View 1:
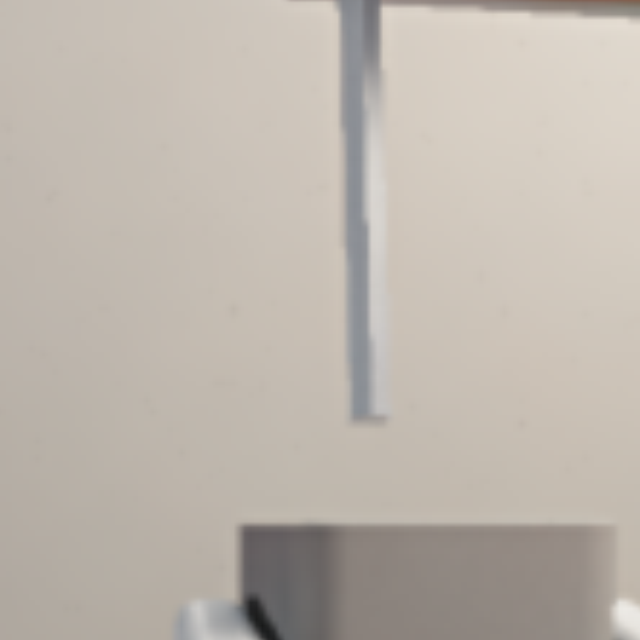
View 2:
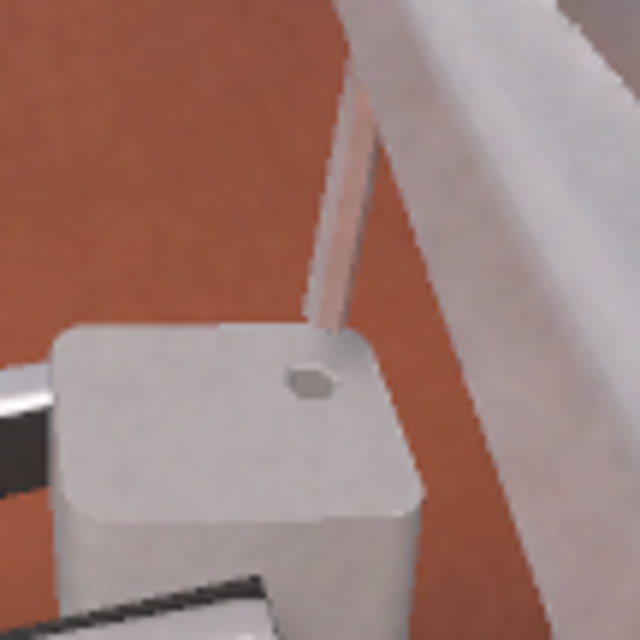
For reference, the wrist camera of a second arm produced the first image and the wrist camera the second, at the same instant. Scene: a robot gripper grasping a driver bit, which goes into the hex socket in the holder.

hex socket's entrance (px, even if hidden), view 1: [336, 524]
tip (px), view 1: [369, 422]
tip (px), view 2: [324, 319]
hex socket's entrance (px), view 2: [310, 380]
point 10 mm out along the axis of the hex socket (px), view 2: [318, 281]
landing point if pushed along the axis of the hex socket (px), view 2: [318, 402]
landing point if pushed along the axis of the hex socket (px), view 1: [368, 524]

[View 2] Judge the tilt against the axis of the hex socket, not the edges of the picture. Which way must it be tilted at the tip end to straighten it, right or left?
right

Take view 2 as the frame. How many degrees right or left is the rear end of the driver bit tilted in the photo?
5° right.

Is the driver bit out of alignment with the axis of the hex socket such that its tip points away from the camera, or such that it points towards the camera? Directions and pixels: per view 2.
towards

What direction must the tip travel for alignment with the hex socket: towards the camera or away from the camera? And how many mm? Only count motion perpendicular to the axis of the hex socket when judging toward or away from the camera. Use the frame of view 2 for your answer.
away, 2.5 mm

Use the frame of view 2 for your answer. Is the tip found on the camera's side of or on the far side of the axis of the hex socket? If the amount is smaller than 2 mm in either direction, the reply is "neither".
camera's side

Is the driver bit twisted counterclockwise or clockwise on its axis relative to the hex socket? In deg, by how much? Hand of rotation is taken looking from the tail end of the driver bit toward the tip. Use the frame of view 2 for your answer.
Unclear from this view: somewhere between 24 deg clockwise and 8 deg counterclockwise. A closer look or another angle would help.

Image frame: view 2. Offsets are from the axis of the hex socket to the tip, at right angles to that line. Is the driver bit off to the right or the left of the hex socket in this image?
The right

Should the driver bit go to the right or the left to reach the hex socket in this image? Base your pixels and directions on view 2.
The left
